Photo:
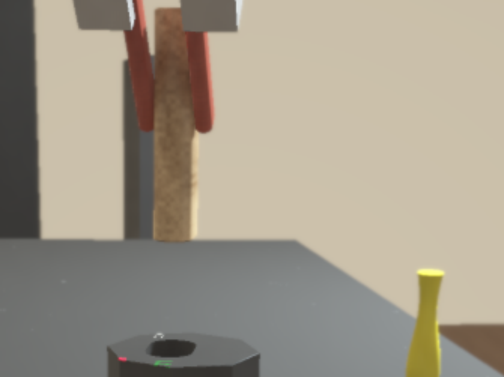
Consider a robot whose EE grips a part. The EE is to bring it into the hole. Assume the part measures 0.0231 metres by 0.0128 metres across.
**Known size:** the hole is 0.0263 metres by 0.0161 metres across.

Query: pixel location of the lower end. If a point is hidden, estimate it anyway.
(175, 238)
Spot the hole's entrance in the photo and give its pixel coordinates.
(170, 348)
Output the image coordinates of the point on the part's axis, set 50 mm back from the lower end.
(177, 80)
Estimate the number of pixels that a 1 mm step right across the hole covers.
3.0
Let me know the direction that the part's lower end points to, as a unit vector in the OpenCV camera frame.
[-0.02, 0.95, 0.30]
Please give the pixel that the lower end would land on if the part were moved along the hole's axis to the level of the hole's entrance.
(174, 343)
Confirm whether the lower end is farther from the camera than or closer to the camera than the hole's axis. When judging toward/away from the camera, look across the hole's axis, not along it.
farther
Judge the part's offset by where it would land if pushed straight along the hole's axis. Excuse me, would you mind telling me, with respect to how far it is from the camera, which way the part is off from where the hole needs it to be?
Too far from the camera
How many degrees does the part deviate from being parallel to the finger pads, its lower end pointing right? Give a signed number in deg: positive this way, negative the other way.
0
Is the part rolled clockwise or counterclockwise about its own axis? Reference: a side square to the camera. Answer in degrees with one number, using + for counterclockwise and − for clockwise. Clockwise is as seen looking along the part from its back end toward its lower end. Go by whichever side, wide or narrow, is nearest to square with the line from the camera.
-9
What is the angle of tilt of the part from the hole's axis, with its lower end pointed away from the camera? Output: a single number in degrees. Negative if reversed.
0
